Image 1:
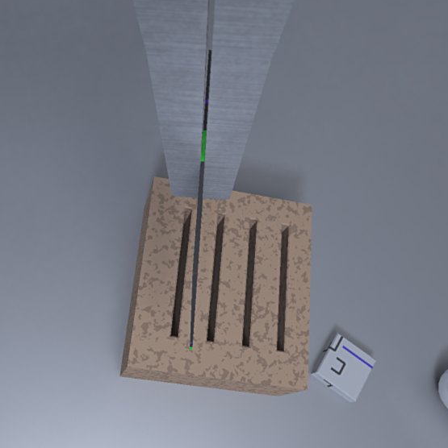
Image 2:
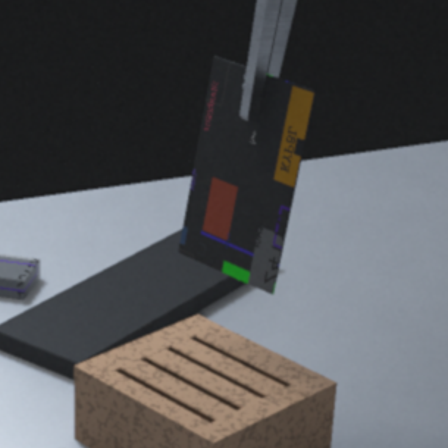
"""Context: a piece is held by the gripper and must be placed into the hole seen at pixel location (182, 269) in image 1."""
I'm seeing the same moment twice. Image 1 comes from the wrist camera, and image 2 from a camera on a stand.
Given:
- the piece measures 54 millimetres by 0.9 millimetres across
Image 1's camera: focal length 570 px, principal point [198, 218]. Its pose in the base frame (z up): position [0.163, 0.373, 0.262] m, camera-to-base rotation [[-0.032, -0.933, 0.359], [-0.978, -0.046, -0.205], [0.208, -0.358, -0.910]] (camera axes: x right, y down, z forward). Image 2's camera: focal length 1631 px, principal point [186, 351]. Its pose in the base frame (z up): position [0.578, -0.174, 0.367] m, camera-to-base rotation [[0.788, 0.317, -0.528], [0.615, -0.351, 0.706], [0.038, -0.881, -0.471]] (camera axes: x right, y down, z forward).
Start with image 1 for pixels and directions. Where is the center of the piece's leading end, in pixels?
[196, 272]

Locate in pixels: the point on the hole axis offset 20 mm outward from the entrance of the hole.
[191, 254]

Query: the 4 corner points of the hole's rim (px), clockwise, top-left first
[185, 207], [192, 208], [178, 336], [170, 335]

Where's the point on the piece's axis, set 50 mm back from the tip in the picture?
[199, 217]

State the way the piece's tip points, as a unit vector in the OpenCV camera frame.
[-0.02, 0.39, 0.92]

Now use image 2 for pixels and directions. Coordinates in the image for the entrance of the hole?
[240, 360]

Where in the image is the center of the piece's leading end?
[224, 273]

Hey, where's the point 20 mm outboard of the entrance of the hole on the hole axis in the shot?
[242, 318]

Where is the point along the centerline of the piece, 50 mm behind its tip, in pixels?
[246, 158]

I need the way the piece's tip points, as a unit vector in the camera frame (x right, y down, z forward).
[-0.17, 0.92, 0.34]

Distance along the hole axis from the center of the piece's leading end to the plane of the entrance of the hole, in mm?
36.7 mm

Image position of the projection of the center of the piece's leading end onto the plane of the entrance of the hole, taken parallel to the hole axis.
[220, 350]

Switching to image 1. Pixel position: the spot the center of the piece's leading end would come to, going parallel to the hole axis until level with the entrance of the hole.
[178, 296]

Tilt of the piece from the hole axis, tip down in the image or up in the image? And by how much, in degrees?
Down, 1.2 deg

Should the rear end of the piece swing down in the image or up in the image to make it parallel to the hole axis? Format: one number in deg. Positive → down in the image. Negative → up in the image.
1.2

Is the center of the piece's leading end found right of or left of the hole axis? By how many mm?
Left, 1.5 mm

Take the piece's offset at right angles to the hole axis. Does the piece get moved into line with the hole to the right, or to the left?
right

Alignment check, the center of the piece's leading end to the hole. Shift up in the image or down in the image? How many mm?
Up, 11.9 mm

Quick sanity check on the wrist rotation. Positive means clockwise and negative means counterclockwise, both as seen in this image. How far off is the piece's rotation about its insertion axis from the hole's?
-1.7°

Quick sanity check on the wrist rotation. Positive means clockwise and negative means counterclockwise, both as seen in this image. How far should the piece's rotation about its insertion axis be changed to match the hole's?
1.7°

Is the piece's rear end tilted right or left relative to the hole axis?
Left

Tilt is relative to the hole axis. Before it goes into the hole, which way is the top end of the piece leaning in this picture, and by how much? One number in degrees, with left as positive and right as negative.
10.9°

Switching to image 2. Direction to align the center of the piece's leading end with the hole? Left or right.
Right
